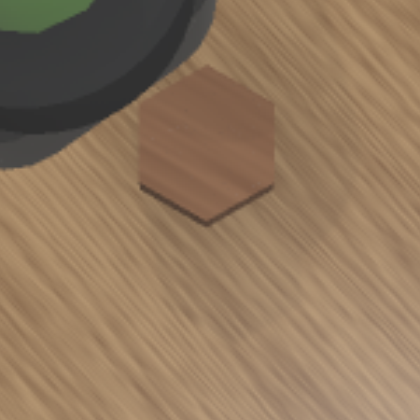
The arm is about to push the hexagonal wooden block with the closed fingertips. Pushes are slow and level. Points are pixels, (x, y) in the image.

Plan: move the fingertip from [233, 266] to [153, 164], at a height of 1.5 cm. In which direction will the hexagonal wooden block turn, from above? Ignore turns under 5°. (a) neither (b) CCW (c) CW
c
